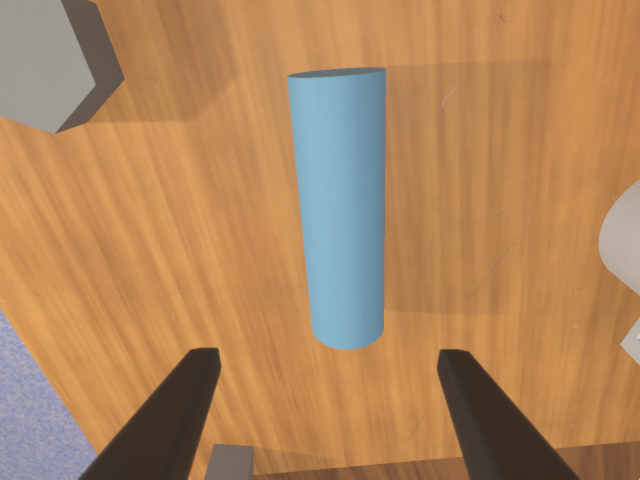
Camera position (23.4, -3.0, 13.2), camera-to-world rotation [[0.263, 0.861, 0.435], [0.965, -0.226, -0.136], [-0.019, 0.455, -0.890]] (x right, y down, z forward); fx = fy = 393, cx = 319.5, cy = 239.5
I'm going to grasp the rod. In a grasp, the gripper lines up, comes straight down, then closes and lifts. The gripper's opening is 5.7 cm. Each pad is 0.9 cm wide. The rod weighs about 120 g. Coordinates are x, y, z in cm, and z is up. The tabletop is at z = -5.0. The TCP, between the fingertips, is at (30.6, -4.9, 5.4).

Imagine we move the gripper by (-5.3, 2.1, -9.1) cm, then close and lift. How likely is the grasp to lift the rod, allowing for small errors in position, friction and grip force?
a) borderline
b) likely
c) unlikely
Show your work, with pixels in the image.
Open fingertips: (274, 89) and (416, 88)
Their height above the table: 1.4 cm
Way in: clear.
The fingers overlap it by 2.4 cm from their tips.
Width at the pads: 3.7 cm
Once gripped, the pads press on it head-on.
Weight: about 120 g
Center of mass: (342, 217), 5.4 cm horizontally from the middle of where it's gripped
The pads can hold that.
Answer: b
